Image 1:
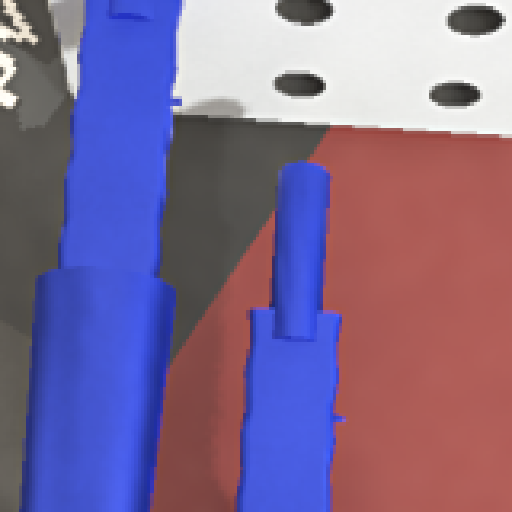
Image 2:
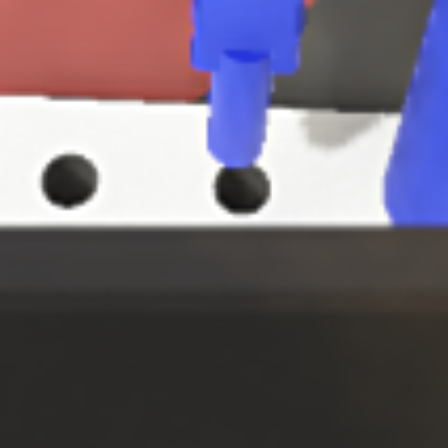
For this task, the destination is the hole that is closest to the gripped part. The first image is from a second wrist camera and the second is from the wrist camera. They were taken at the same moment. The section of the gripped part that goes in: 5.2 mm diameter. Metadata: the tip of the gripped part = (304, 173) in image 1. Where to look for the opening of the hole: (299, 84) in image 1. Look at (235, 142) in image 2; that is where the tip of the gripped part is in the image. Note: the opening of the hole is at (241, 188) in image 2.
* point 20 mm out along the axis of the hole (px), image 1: (287, 271)
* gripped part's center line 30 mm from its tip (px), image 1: (285, 467)
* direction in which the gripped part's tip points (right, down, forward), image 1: [0.07, -0.97, 0.22]
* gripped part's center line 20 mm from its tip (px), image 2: (248, 20)
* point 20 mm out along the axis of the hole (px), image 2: (254, 76)
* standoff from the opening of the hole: 9.9 mm
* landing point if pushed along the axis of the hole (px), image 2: (229, 195)
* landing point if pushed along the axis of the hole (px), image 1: (310, 81)

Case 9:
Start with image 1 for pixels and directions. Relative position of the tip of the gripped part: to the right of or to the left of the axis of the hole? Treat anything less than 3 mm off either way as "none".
none

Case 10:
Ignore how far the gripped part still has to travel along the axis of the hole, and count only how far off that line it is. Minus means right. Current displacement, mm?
-1.1 mm

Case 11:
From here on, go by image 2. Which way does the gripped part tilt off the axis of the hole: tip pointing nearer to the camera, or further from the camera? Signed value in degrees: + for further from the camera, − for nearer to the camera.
0
